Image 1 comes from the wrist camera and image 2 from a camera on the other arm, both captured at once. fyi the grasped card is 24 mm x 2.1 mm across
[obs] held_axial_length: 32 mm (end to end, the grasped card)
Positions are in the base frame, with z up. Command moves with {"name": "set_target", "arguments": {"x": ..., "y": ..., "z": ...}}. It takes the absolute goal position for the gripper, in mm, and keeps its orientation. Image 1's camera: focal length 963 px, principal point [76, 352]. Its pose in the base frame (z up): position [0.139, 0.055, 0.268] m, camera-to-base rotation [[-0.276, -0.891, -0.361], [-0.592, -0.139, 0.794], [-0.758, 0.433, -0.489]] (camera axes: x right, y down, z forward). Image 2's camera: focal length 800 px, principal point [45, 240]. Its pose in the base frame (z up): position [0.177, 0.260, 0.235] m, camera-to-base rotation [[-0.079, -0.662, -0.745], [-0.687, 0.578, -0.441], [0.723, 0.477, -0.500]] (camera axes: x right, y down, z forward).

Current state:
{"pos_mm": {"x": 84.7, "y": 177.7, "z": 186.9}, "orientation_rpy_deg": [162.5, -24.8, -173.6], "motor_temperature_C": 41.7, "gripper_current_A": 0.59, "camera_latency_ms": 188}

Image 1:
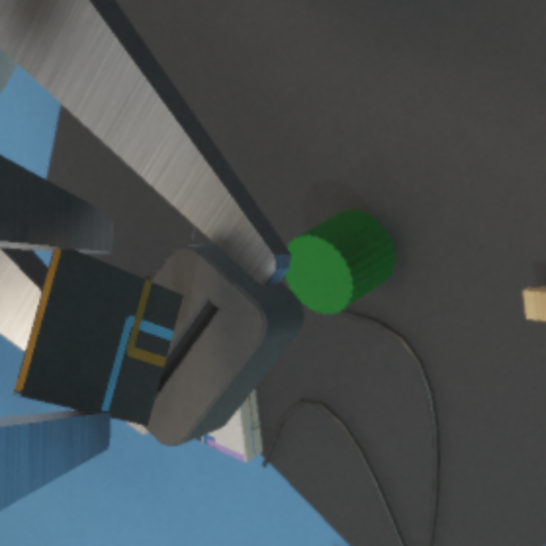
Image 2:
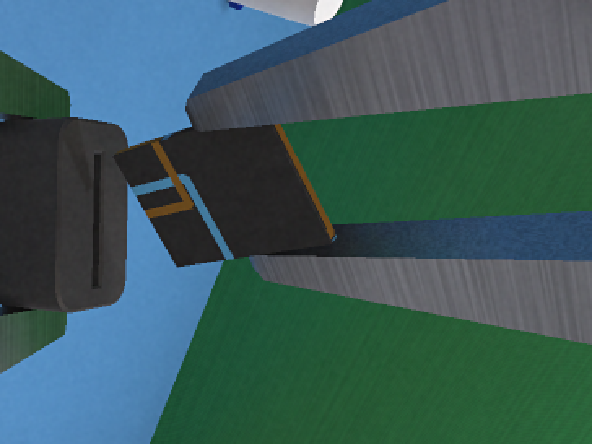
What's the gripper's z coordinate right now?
186.9
